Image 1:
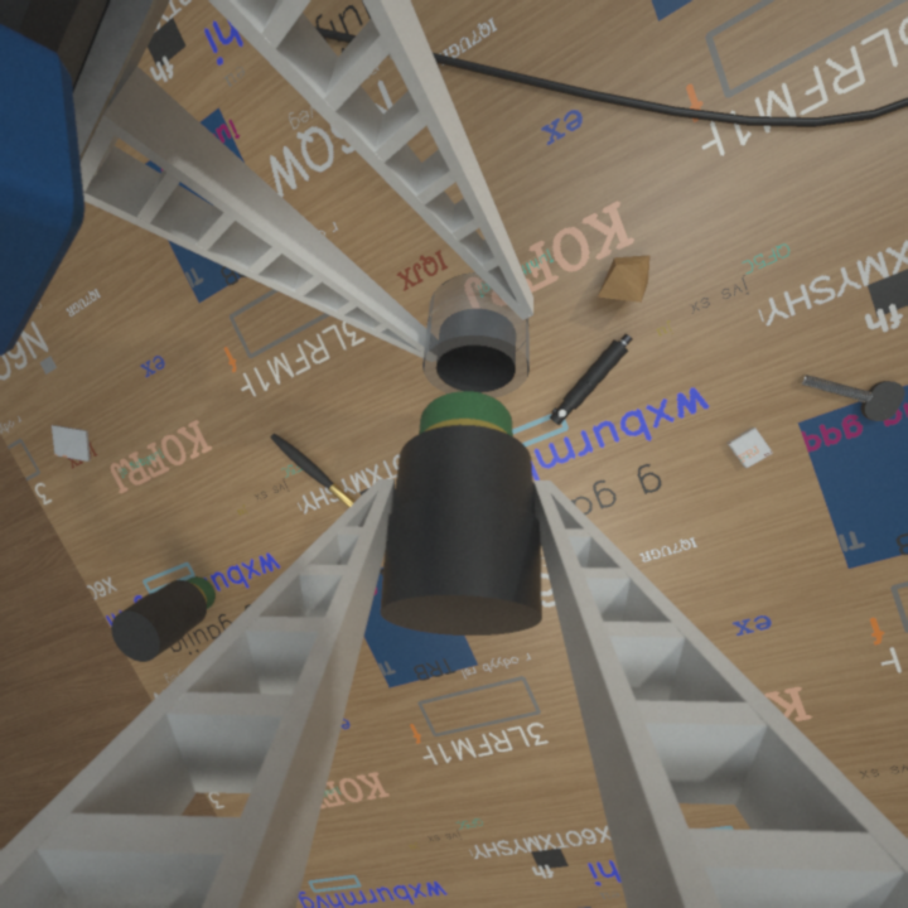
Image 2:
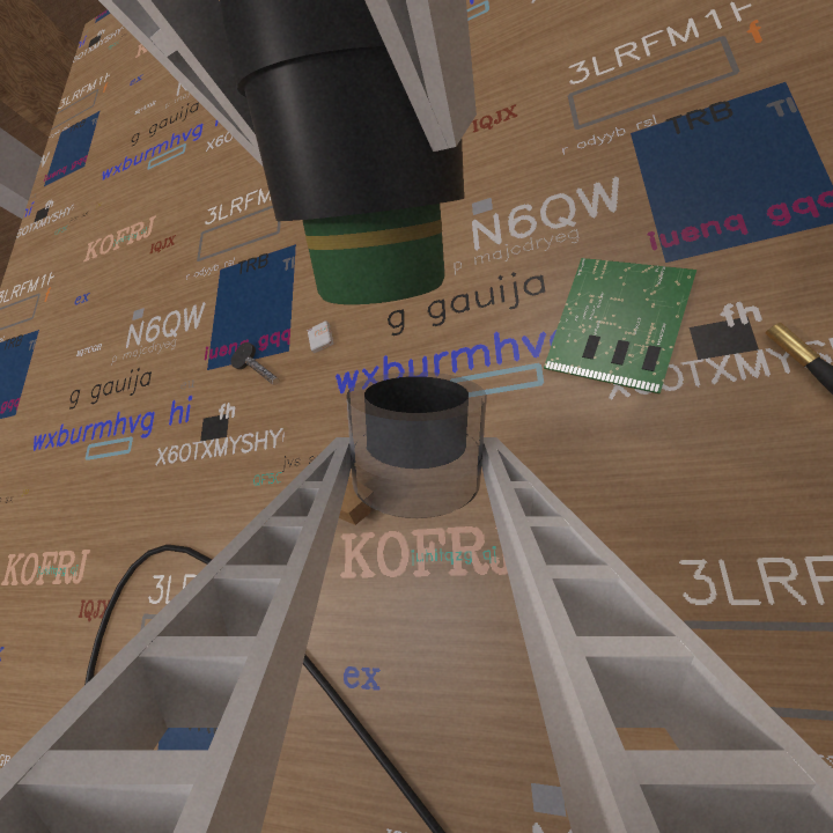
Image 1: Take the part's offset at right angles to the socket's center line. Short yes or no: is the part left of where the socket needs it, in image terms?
Yes
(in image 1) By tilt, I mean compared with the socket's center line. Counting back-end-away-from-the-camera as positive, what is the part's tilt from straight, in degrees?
-7.8 degrees
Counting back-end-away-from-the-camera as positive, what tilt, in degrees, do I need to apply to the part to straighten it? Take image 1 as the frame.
7.8 degrees
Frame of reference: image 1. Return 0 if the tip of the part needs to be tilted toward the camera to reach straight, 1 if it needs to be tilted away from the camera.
0
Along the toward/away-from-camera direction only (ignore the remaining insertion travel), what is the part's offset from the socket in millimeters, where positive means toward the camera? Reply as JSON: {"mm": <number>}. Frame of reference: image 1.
{"mm": 15.4}
